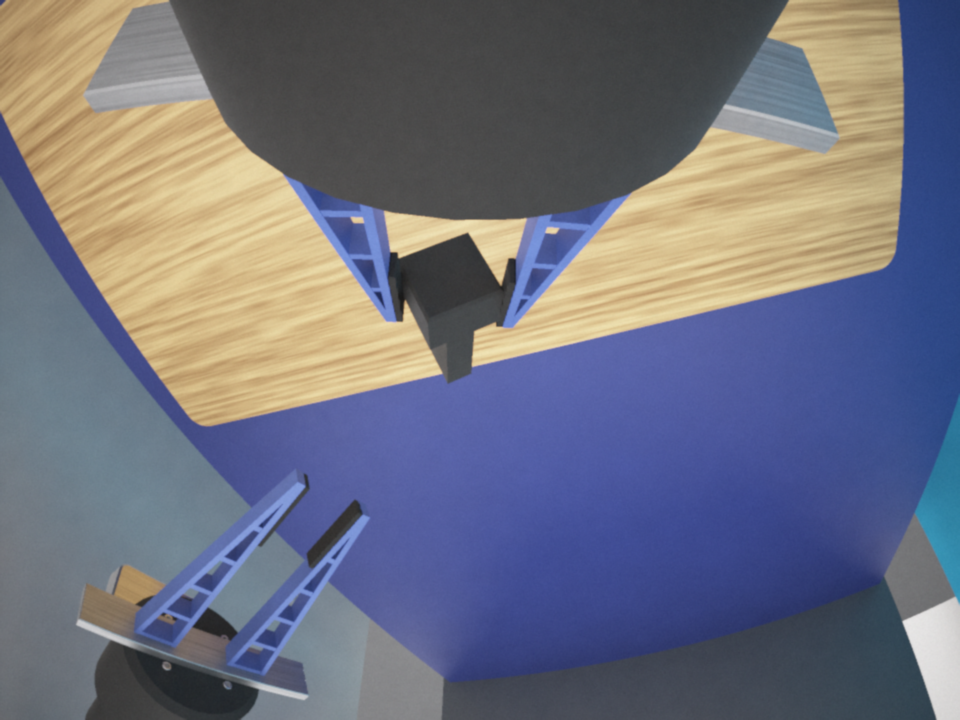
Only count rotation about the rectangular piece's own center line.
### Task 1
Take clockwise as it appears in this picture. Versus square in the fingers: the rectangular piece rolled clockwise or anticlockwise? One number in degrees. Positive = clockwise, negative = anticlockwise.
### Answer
-27.5
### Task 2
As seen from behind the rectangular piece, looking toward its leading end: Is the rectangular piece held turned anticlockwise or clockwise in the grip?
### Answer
anticlockwise
